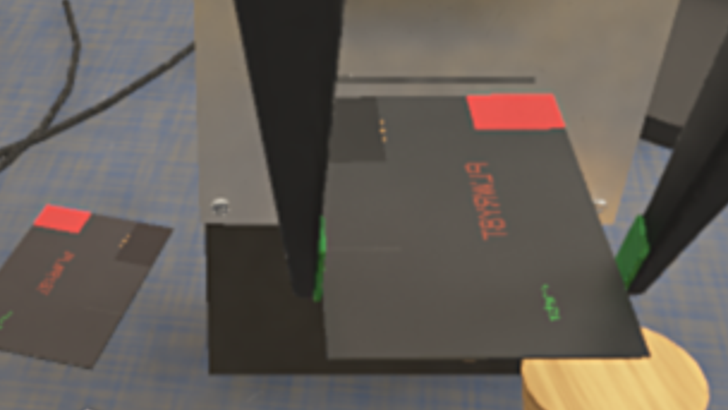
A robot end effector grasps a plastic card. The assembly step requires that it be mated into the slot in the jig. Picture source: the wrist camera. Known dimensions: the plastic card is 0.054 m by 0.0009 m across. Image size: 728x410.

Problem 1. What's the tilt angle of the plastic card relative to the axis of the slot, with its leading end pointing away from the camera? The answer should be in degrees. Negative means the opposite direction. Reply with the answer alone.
-0.4

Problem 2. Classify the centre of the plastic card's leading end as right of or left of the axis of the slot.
right

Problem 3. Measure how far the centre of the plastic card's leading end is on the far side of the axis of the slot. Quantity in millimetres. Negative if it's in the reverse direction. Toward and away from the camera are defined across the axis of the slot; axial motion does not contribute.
-5

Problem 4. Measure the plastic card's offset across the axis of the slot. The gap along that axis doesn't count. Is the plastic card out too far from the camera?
No

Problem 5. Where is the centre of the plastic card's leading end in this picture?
(429, 97)

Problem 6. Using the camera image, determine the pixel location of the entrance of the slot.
(419, 80)

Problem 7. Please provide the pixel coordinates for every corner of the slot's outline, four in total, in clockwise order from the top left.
(305, 75), (535, 76), (533, 84), (304, 83)

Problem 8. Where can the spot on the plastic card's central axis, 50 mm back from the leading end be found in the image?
(460, 231)

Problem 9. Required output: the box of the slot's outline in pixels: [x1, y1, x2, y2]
[304, 75, 535, 84]

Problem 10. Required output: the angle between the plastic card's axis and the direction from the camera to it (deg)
30.3 deg

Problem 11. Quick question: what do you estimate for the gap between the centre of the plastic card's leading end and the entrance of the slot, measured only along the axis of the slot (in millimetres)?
18 mm

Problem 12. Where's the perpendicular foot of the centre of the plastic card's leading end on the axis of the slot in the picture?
(428, 118)

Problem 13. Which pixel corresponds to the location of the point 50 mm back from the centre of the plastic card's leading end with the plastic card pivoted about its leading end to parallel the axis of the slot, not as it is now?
(461, 229)

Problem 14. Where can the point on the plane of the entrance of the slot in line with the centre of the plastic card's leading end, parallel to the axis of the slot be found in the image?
(420, 59)
